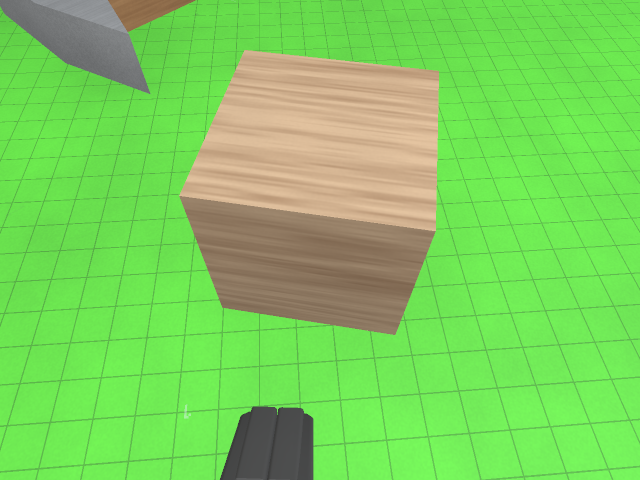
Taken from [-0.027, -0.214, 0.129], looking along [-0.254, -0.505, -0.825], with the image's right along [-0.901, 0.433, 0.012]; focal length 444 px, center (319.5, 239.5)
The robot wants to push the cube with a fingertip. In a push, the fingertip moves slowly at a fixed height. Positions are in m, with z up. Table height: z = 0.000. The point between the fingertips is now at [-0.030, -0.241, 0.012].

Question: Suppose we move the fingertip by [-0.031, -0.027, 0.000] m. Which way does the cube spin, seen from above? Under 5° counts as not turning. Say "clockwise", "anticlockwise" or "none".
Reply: anticlockwise

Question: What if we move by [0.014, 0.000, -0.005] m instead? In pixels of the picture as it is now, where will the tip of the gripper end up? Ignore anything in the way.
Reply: [225, 448]
